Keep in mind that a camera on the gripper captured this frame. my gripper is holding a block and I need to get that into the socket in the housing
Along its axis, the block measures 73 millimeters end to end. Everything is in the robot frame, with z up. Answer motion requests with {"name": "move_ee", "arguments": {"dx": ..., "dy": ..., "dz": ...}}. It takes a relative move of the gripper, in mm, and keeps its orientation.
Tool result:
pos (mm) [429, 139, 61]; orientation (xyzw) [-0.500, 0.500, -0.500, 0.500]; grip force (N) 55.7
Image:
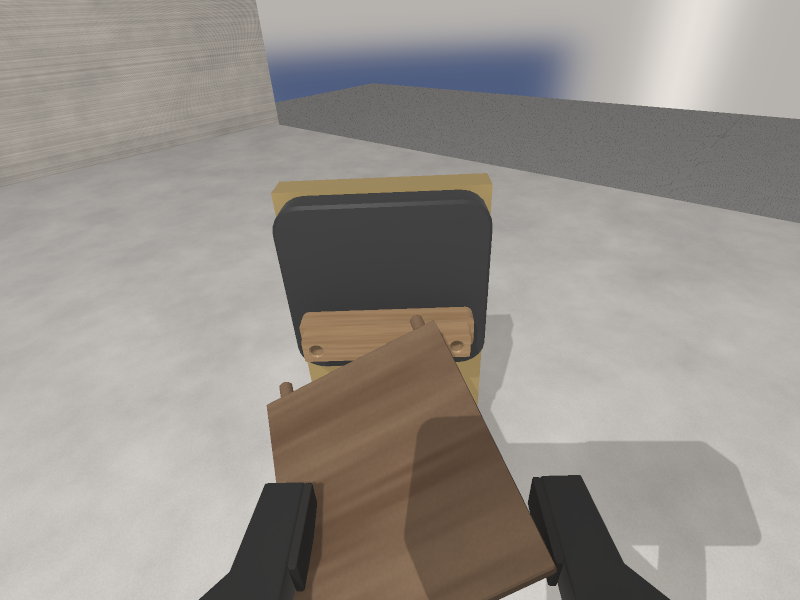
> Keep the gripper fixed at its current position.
{"name": "move_ee", "arguments": {"dx": 0, "dy": 0, "dz": 0}}
